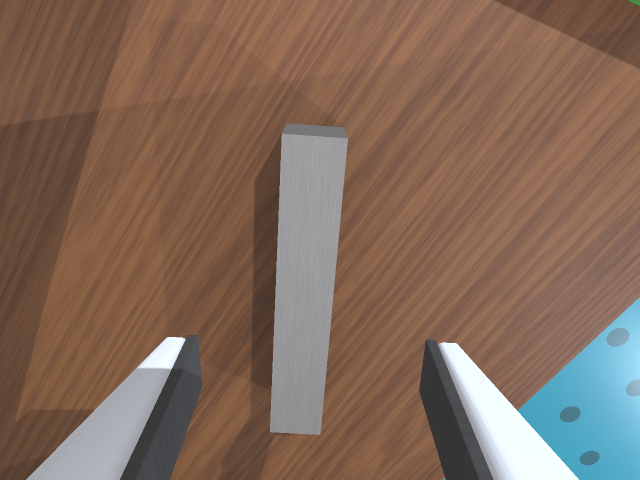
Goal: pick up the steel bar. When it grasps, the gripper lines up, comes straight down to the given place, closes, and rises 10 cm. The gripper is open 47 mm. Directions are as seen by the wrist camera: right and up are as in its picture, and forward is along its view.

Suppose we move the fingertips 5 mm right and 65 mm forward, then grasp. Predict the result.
The fingers miss it, and close on air.

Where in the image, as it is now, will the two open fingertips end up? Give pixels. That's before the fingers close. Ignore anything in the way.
(262, 311) and (394, 314)

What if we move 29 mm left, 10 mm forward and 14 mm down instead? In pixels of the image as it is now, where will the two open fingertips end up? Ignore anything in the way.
(89, 408) and (290, 412)

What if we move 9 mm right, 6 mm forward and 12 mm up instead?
(248, 302) and (456, 306)
